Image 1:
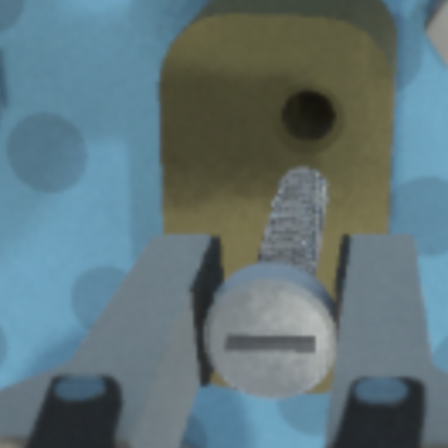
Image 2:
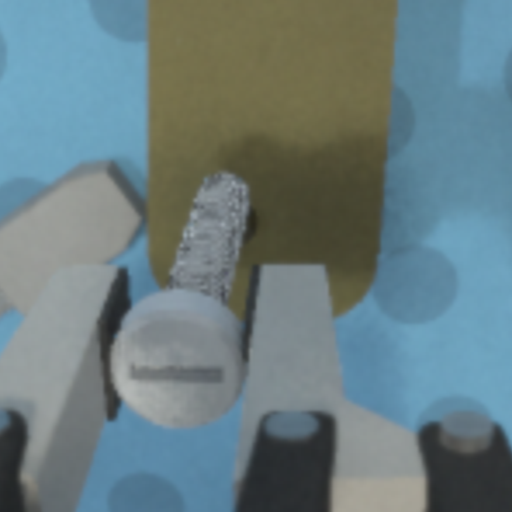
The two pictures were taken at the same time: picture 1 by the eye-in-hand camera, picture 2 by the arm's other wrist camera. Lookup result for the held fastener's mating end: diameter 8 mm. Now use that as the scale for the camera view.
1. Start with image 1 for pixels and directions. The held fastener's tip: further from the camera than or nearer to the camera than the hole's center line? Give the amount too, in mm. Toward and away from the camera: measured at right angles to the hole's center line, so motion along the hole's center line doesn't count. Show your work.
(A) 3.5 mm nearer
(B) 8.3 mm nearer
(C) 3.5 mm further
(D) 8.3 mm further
Image 1: leading end at (303,191), hole at (307,118)
Image 2: leading end at (223,196), hole at (230,226)
Let g be the gap along the axis, d the offset away from image 1's camera, and s the offset to the right in image 1
s ≈ 2.5 mm
In image 1 it looks 10.9 mm out along the axis: 0.31 g + 0.95 d - 0.02 s = 10.9
In image 2 it looks -4.2 mm out along the axis: 0.37 g - 0.93 d - 0.06 s = -4.2
Solving: g = 9.9 mm, d = 8.3 mm
Answer: D
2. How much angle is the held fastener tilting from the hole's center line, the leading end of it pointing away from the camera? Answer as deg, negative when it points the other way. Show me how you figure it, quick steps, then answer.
If it were straight, the held fastener would be seen about 21° from end-on
It's seen about 19° from end-on
Its back end leans 21 - 19 = 2° nearer to the camera, so its leading end points further from the camera
Answer: 2
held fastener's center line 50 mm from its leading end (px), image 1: (271,332)
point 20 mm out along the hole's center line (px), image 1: (295,159)
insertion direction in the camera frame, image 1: [0.00, -0.43, 0.90]
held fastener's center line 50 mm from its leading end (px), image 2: (179,360)
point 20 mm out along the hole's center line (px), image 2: (219,275)
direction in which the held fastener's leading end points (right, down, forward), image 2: [0.02, -0.46, 0.89]
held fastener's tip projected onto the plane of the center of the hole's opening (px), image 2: (229,175)
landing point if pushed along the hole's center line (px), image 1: (309,169)
